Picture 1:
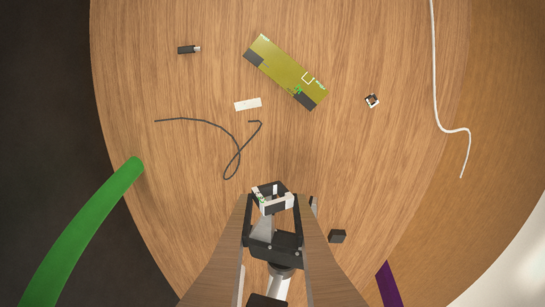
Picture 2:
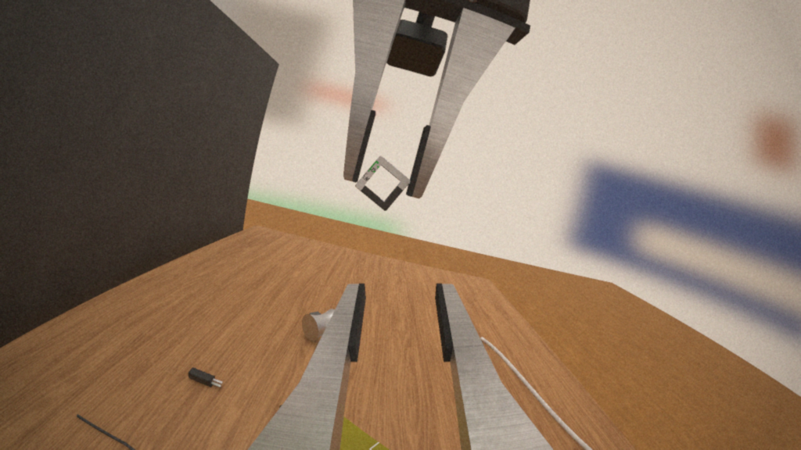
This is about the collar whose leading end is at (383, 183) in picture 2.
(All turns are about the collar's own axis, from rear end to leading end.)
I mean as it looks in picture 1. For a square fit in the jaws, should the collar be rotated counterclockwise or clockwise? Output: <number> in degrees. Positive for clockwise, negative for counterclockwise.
25
